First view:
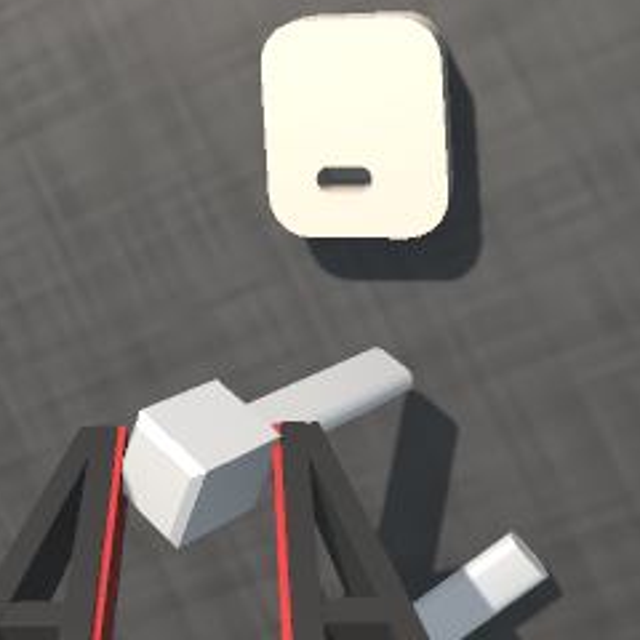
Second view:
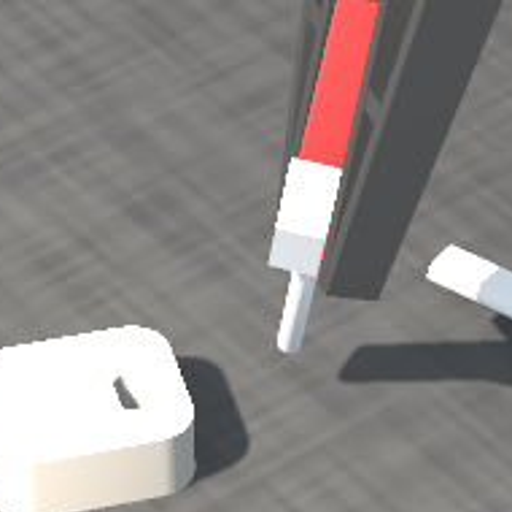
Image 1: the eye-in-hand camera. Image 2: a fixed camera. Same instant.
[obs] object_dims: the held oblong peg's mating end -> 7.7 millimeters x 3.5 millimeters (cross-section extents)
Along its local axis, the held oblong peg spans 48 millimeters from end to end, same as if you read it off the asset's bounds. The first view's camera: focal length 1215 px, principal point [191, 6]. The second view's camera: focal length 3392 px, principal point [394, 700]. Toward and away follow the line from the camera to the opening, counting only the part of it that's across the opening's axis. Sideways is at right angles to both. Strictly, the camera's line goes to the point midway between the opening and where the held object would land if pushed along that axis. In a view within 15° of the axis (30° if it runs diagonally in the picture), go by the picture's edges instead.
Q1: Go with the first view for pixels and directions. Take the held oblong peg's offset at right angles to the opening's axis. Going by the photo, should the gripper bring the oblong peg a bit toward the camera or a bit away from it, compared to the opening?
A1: A bit toward the camera, 21.5 mm.

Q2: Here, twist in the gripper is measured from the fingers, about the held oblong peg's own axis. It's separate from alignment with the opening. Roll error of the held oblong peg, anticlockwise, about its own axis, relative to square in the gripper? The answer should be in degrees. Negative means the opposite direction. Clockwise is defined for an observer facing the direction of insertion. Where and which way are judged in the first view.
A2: -26

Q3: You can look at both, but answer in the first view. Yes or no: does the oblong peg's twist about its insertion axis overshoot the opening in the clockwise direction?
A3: Yes

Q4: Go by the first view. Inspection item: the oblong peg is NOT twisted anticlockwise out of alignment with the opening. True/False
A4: True

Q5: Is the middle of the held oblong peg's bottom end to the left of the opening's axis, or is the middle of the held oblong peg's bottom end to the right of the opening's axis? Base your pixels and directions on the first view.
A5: right

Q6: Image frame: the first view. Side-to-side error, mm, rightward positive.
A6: 16.6 mm

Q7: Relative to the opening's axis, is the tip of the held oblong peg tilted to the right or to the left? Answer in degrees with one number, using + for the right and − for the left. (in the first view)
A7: 25

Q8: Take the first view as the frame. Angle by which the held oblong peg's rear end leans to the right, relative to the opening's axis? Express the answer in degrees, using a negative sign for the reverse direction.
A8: -25
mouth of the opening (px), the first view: [344, 179]
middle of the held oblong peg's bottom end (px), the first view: [390, 369]
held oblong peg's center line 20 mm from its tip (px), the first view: [304, 409]
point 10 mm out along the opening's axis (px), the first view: [333, 194]
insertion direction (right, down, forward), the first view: [0.26, -0.07, 0.96]
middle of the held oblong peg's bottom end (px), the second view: [291, 329]
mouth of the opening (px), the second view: [129, 392]
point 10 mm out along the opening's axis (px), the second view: [127, 342]
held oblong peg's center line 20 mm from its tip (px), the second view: [304, 278]
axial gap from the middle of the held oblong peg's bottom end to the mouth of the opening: 0.0018 m
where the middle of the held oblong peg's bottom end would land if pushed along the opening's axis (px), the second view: [291, 338]
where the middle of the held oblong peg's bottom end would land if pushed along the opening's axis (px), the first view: [391, 364]
